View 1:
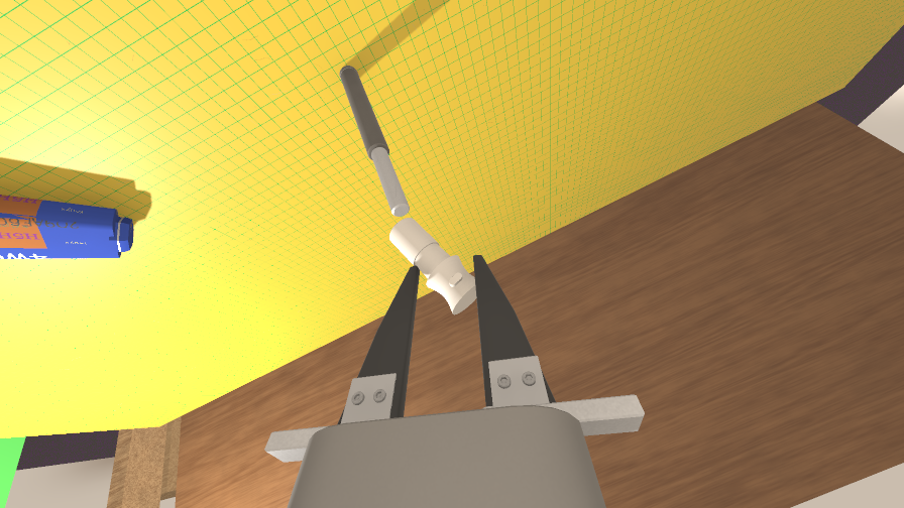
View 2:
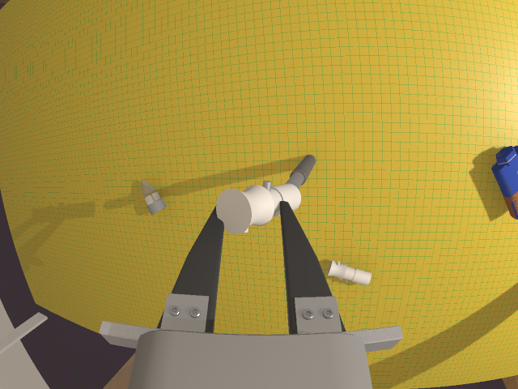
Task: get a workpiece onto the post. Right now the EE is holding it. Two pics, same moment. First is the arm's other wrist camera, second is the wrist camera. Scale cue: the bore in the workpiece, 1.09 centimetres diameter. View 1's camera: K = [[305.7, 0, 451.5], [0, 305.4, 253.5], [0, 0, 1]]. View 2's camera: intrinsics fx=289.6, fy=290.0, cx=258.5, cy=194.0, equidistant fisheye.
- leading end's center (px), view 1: x=402, y=230
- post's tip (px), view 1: x=401, y=211
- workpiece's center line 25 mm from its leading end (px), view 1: x=430, y=259
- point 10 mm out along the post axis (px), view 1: x=406, y=224
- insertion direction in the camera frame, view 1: [-0.36, -0.79, 0.49]
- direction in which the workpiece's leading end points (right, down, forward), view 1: [-0.67, -0.64, 0.38]
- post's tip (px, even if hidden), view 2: x=286, y=193
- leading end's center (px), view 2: x=289, y=197
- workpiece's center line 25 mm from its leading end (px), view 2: x=267, y=202
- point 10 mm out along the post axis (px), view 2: x=284, y=197
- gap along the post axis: 11.6 mm
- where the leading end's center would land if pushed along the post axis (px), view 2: x=291, y=192
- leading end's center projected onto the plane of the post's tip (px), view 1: x=396, y=214

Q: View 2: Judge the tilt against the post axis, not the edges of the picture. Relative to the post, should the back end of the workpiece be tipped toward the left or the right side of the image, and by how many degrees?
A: Toward the right side, 20 degrees

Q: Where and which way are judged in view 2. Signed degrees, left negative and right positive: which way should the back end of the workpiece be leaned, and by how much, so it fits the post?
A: +20°

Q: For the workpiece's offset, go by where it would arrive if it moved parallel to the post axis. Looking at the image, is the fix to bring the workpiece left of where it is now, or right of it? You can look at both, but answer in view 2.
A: The fix is to bring it left.

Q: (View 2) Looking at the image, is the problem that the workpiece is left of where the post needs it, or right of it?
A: It's right of it.

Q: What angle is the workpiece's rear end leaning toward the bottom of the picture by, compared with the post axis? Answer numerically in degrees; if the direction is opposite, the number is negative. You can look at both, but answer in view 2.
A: -6

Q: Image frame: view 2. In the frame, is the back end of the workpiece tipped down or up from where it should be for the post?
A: up
